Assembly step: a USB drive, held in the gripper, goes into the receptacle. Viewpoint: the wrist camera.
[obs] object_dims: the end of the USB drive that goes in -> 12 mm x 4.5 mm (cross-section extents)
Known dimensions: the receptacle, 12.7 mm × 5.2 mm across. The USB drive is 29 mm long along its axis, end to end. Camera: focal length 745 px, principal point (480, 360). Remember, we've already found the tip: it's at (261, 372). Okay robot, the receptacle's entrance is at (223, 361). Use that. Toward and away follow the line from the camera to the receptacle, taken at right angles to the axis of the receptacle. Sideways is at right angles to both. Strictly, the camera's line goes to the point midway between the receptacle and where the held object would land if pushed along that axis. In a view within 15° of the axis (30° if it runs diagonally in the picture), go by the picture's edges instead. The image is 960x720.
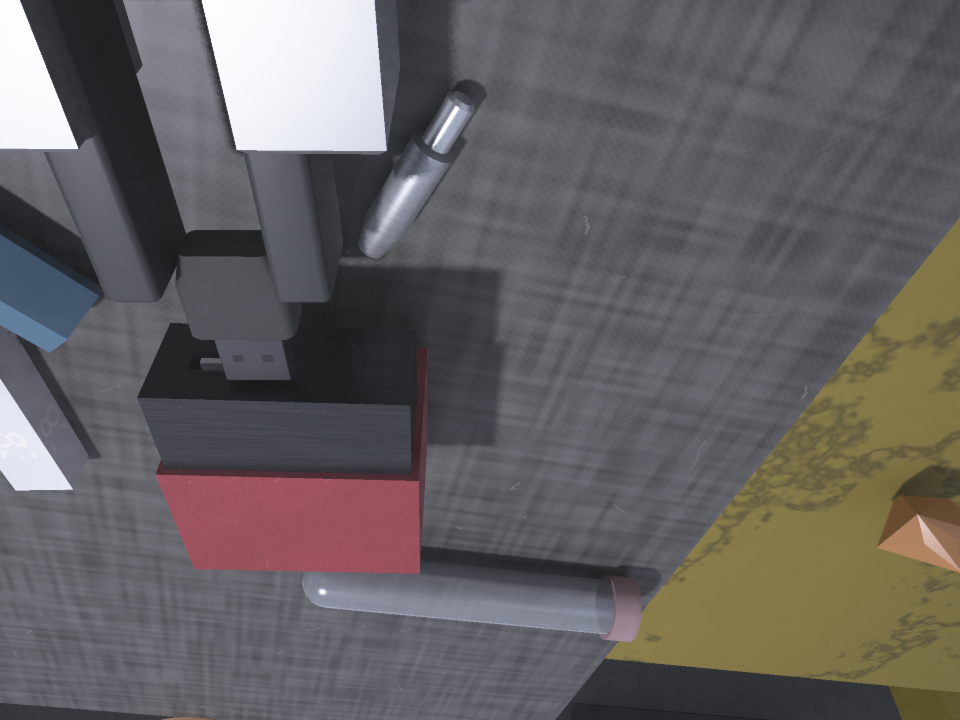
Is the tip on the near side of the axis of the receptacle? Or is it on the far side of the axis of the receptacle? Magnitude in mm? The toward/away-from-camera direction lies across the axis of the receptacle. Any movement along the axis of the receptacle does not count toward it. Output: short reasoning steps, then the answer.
Tip at (261, 372), receptacle at (223, 361)
Gap along the axis ≈ 1.8 mm
Pushed straight in, it lands at (263, 379)
Its miss has a component of 25.9 px to the near side
Scale that way ≈ 3.6 px/mm
Offset = 25.9 / 3.6 = 7.2 mm
Answer: Near side, 7.2 mm
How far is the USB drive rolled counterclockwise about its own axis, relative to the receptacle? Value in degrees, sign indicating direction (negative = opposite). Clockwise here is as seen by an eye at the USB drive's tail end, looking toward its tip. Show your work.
Across its tip, its midline runs from (229, 372) to (293, 372)
Matched to the receptacle, that would run from (229, 372) to (293, 372)
So it's rolled about 0°
Answer: 0
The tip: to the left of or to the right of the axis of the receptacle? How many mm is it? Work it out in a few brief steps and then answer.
Tip at (261, 372), receptacle at (223, 361)
Gap along the axis ≈ 1.8 mm
Pushed straight in, it lands at (263, 379)
Its miss has a component of 34.1 px right
Scale that way ≈ 5.49 px/mm
Offset = 34.1 / 5.49 = 6.2 mm
Answer: Right, 6.2 mm
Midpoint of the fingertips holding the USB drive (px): (232, 274)
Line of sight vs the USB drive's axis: 47°
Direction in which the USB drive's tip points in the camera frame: [-0.01, 0.72, 0.69]
